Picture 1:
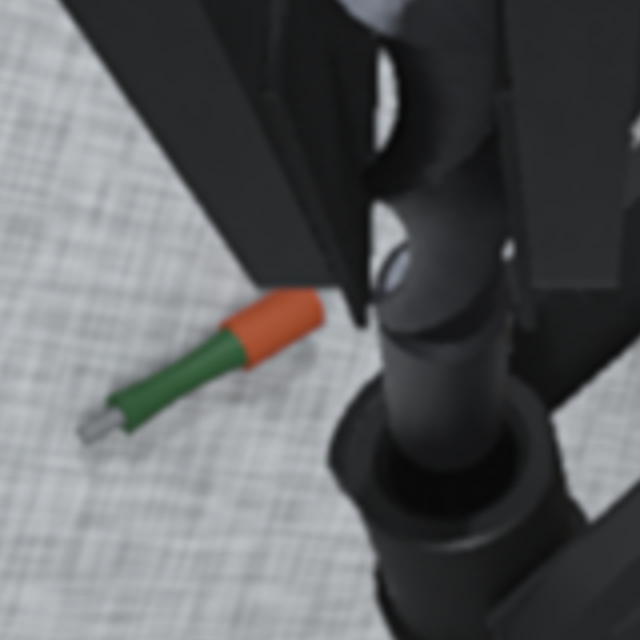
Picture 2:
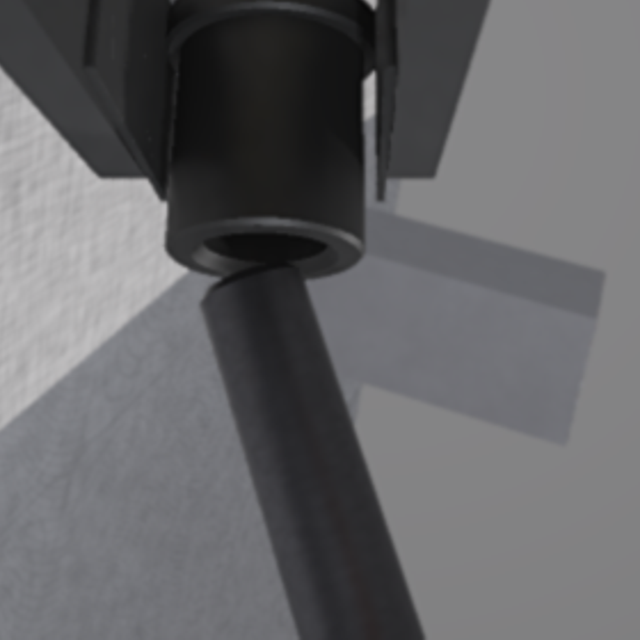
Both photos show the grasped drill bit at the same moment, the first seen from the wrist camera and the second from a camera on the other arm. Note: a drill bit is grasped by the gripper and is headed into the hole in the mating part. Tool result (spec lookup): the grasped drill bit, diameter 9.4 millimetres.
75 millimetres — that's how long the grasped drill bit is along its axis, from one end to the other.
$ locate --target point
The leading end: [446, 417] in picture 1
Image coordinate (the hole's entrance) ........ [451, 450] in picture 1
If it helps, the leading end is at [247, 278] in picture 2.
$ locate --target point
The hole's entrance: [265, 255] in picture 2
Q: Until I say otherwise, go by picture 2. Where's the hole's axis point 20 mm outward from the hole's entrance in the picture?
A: [256, 493]

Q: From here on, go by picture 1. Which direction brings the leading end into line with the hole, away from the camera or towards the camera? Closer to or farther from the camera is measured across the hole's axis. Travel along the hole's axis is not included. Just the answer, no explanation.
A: Towards

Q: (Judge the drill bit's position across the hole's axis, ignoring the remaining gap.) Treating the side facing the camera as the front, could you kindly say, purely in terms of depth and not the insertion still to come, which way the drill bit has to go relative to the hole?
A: Toward the front

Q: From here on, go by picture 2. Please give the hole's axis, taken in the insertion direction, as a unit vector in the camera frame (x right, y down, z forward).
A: [0.00, -0.90, 0.44]

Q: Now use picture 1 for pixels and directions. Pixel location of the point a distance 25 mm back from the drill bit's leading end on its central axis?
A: [444, 329]

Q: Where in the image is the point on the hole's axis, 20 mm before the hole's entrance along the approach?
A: [409, 312]

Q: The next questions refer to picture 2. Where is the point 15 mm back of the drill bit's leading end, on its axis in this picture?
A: [301, 448]

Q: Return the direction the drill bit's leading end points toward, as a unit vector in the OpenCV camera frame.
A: [-0.33, -0.88, 0.34]

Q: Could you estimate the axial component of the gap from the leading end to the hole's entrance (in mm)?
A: 2.4

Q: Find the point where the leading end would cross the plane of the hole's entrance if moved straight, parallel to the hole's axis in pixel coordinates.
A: [248, 252]

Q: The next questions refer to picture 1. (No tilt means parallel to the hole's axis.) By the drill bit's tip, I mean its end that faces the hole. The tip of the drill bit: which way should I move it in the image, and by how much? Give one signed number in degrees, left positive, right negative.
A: -4°

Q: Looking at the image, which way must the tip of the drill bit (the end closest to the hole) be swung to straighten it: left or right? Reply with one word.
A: right

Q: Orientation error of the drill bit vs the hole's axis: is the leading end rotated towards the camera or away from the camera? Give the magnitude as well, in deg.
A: 20° away

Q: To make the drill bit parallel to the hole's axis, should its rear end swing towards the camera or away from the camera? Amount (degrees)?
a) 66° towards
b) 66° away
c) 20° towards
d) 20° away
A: d

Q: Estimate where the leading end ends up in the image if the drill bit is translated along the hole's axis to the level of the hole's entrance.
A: [451, 432]

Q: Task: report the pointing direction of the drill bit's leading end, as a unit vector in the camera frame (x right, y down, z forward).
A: [-0.06, 0.38, 0.92]
